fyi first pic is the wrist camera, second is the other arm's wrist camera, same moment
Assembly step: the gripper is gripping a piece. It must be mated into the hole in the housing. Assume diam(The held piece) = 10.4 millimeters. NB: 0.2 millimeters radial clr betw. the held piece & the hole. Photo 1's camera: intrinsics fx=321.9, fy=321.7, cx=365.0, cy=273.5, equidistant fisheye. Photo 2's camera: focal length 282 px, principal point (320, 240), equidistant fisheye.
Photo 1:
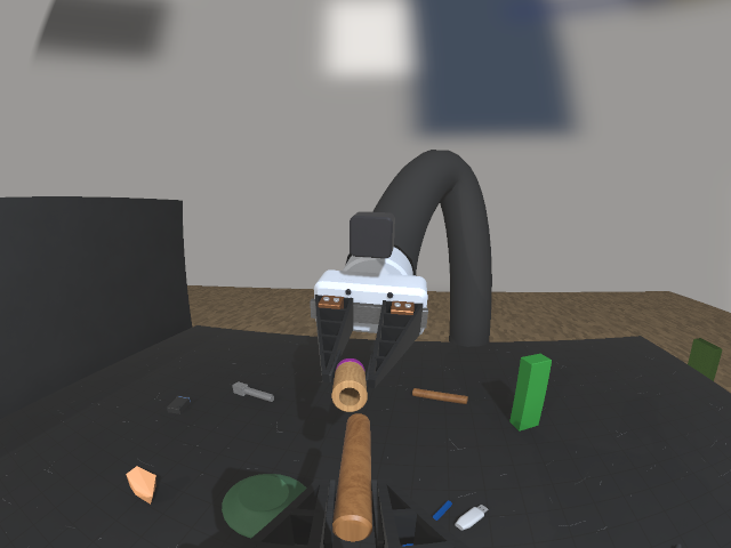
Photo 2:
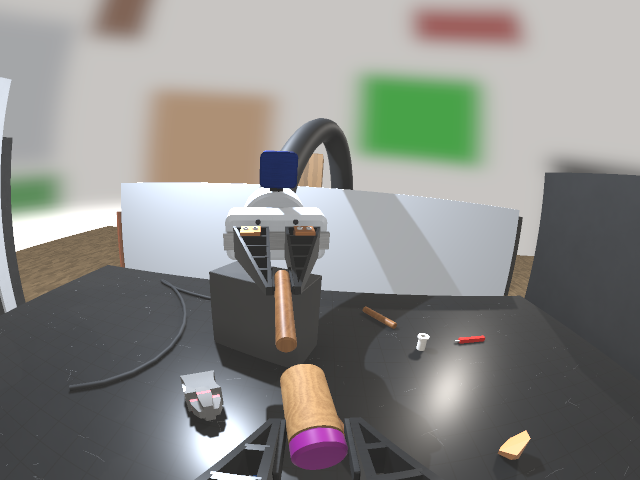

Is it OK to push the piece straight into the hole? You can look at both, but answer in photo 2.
No. Swing the piece's back end 3 degrees left and 5 degrees farther from the camera, pivoting on its tip. Shift the piece 4.4 mm right and 1.0 mm closer to the camera. Then push it straight in.
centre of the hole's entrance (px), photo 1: (349, 396)
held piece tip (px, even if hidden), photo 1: (358, 423)
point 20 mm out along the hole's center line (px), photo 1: (349, 414)
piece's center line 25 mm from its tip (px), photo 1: (356, 449)
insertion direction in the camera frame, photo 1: [-0.04, -0.06, 1.00]
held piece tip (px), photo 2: (286, 346)
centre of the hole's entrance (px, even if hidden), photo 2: (302, 379)
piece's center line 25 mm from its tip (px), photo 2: (284, 315)
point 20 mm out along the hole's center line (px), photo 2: (296, 349)
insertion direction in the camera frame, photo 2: [0.19, 0.29, -0.94]
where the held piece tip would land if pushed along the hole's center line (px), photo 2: (292, 382)
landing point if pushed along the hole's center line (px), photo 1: (357, 399)
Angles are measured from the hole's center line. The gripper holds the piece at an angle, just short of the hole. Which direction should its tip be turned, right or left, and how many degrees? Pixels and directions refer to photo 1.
Left, 2 degrees
